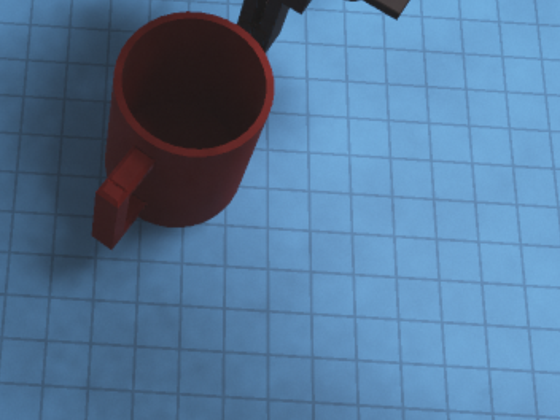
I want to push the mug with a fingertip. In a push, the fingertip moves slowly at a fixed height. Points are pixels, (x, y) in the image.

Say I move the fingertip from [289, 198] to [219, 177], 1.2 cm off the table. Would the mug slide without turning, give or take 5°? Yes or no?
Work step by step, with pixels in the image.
In the image, it goes mostly left.
The center of mass is at [174, 139]. Projected to the push's height, it's at [168, 162].
The push's line passes through the center of mass.
Pushing left, through the center of mass, slides it with almost no turn.
Answer: Yes
